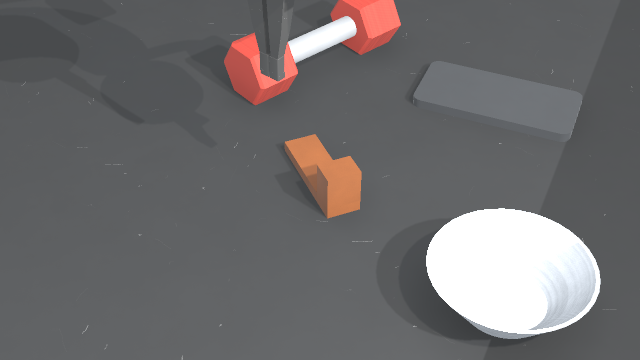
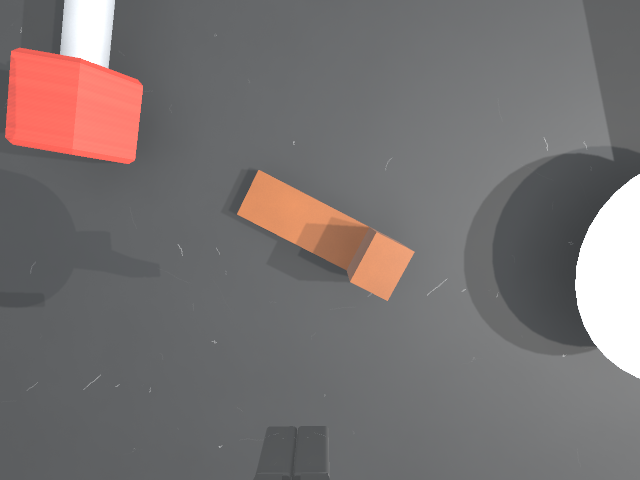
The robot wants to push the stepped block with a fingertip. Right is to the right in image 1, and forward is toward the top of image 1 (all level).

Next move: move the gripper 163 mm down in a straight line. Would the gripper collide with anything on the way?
Yes
